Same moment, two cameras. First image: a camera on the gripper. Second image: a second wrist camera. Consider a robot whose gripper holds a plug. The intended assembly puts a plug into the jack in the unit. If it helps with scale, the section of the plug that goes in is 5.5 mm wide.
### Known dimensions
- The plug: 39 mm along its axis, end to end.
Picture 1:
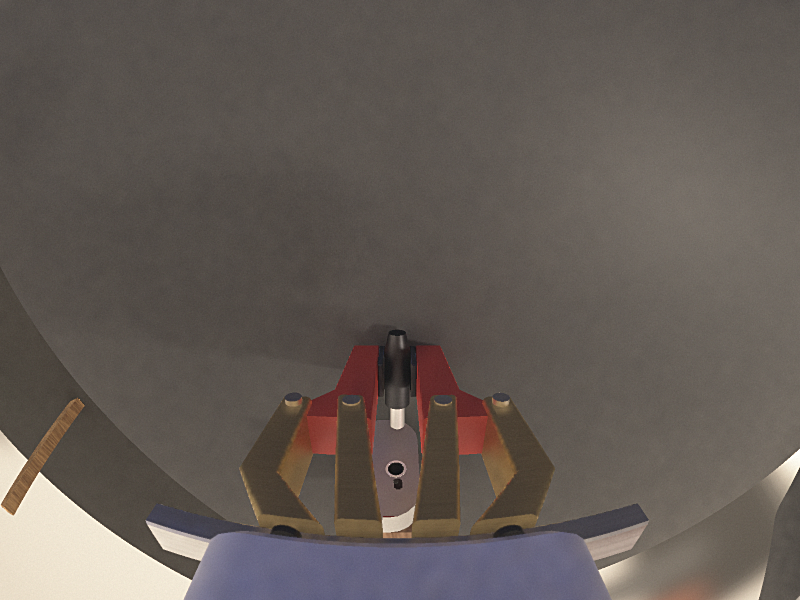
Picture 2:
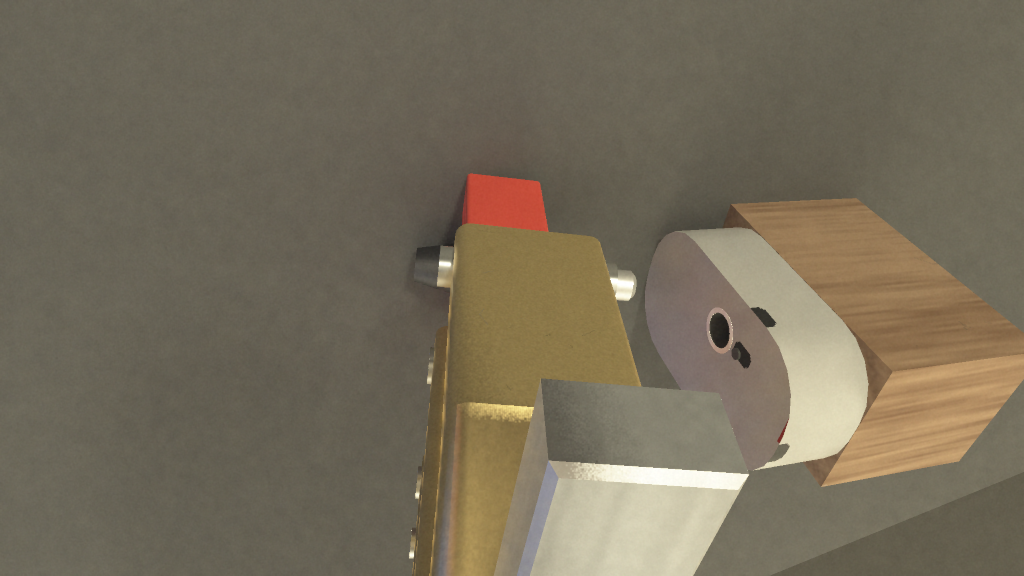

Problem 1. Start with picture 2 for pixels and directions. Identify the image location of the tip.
(633, 286)
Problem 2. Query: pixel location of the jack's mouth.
(719, 330)
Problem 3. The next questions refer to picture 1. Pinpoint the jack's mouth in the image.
(395, 468)
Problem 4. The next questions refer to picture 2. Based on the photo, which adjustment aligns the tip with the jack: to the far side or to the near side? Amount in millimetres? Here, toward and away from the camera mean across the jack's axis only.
Near side, 9 mm
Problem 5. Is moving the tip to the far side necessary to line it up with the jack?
No
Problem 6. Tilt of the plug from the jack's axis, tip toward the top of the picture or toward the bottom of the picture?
Down
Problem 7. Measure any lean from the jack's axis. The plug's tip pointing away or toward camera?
toward
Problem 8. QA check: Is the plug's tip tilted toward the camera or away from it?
The tip is tilted 9° toward the camera.
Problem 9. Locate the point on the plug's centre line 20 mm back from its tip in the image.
(523, 275)
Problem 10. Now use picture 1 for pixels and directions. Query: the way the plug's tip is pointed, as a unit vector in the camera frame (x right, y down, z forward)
[0.00, 0.96, 0.27]
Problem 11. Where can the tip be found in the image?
(397, 426)
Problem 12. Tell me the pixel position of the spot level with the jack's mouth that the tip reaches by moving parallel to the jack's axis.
(398, 443)
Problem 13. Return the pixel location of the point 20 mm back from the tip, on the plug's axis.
(397, 381)
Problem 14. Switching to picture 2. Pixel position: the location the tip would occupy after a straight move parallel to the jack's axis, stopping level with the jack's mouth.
(687, 281)
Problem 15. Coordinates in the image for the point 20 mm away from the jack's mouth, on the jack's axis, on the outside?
(612, 341)
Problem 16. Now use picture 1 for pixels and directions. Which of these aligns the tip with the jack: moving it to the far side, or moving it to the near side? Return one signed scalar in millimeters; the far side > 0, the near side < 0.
-13
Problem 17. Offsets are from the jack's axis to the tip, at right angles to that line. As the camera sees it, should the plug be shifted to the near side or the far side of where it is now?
the near side
